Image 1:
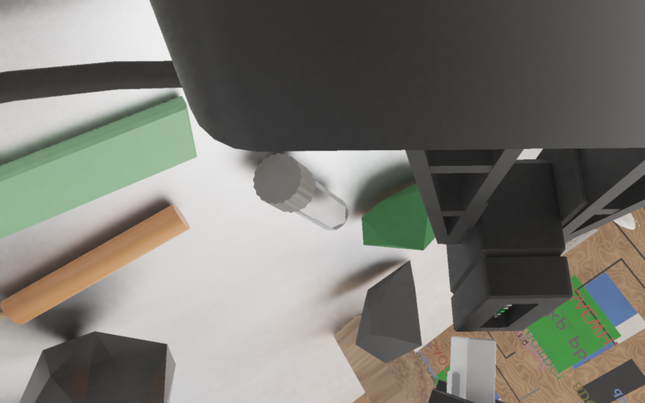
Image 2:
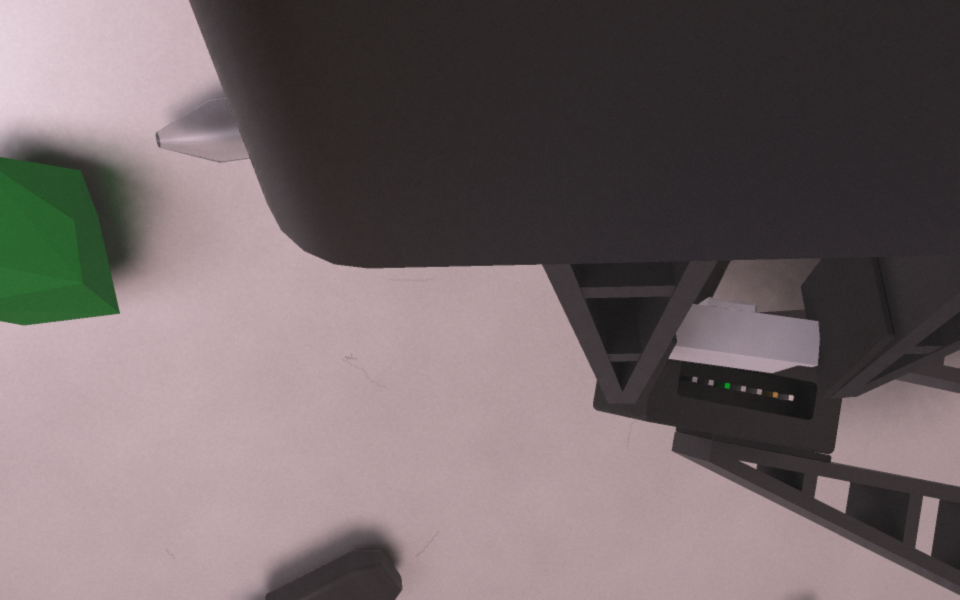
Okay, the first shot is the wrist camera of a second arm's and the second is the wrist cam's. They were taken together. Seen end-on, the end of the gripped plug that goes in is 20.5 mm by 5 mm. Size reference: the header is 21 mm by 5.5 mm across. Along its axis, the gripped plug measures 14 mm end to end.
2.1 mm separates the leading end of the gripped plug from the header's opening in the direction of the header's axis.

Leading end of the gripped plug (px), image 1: (472, 337)
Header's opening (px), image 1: (506, 316)
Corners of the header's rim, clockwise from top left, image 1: (479, 327), (506, 304), (539, 303), (507, 327)
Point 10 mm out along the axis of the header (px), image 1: (513, 374)
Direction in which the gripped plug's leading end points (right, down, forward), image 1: [0.08, -0.98, 0.19]
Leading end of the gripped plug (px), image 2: (702, 345)
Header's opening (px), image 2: (748, 389)
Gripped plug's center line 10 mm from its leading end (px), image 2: (721, 335)
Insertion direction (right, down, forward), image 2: [-0.18, 0.05, 0.98]
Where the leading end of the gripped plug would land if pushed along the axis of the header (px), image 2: (696, 345)
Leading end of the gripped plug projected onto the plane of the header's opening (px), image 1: (470, 326)

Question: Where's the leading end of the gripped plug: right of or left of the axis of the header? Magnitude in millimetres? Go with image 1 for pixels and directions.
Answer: 6.6 mm left

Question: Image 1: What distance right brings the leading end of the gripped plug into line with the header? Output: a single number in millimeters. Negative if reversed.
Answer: 6.6

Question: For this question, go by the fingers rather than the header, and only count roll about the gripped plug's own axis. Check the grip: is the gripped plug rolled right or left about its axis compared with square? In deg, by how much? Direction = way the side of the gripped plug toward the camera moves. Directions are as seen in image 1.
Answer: 9 degrees right

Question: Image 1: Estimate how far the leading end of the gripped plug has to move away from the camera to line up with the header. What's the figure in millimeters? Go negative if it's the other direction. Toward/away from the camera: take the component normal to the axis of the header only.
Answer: -7.4

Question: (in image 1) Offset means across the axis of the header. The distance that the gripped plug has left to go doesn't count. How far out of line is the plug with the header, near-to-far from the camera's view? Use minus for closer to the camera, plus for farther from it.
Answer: +7.4 mm

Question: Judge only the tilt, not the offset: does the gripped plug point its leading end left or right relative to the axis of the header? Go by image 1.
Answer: Right

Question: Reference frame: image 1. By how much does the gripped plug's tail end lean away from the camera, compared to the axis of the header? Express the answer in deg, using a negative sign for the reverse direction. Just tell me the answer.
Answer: 9

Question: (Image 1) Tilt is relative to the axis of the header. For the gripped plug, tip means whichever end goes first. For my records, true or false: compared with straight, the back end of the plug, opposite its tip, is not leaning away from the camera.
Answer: False

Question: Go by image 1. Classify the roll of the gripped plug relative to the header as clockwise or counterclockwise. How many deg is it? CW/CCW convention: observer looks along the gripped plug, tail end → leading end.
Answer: 2 degrees counterclockwise
